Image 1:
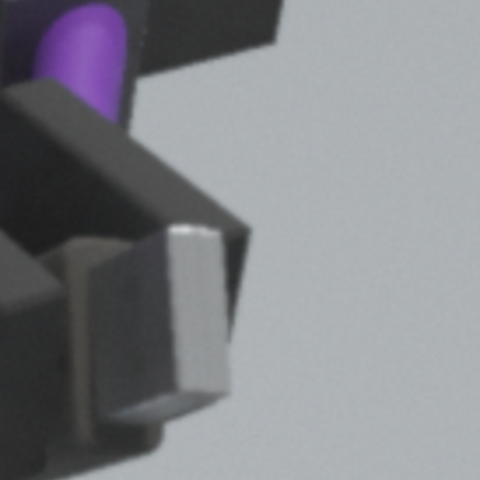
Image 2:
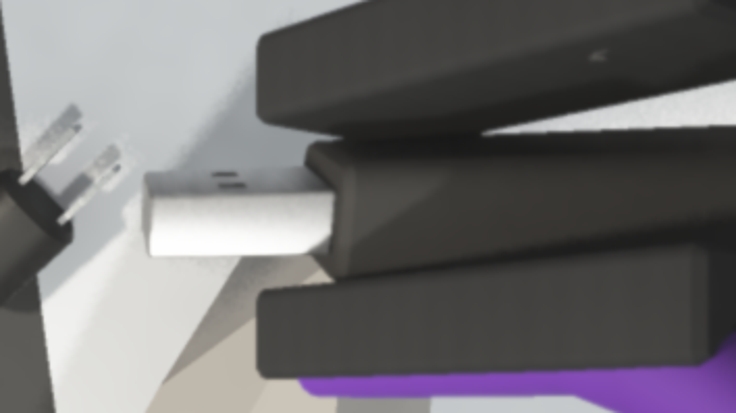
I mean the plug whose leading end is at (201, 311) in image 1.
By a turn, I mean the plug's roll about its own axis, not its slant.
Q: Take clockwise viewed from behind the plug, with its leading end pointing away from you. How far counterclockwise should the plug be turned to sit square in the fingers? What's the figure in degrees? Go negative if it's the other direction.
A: -20
